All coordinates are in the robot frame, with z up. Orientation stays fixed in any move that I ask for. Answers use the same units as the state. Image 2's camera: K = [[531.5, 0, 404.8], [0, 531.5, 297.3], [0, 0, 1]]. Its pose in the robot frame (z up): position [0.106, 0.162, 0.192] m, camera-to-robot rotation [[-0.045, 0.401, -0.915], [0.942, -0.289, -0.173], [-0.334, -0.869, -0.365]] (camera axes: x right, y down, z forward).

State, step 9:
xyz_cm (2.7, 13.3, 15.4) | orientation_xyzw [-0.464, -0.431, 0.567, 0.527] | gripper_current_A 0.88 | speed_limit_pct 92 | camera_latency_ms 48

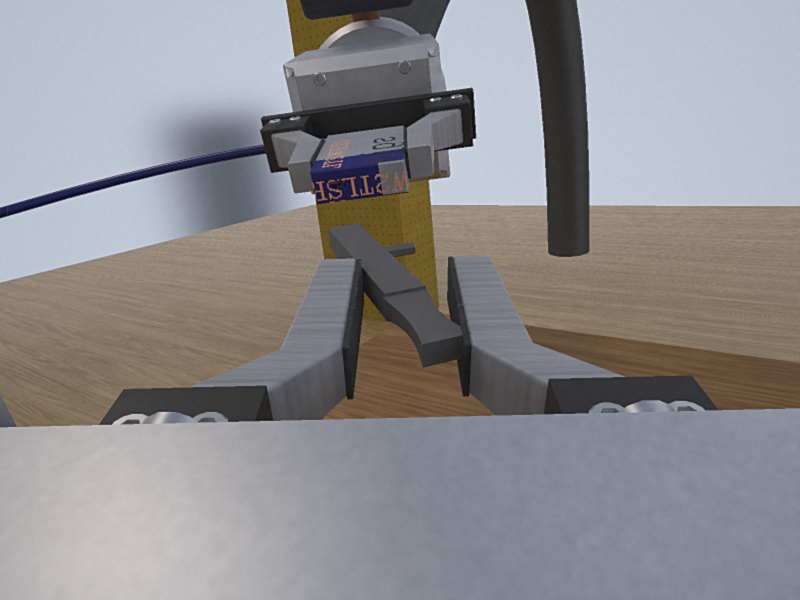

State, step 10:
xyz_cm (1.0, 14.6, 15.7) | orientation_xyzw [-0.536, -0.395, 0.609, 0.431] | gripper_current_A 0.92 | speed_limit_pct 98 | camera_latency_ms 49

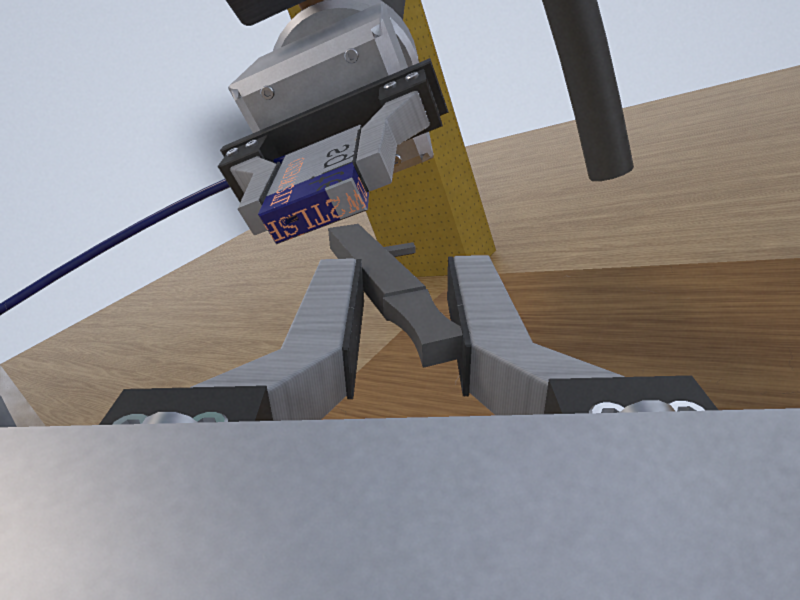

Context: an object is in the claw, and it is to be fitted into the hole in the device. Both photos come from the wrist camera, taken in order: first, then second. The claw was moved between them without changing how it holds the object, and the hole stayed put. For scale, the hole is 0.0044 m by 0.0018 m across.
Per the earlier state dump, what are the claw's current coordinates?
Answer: (1.0, 14.6, 15.7)
